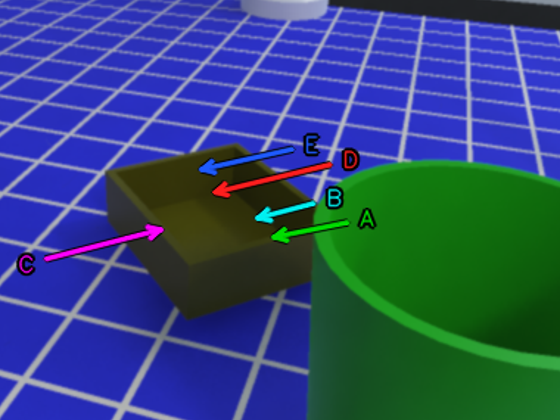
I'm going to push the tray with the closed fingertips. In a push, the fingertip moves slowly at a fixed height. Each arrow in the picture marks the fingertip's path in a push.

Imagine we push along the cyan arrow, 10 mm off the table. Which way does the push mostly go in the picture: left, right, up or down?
left

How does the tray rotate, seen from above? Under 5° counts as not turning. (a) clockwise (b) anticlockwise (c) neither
c
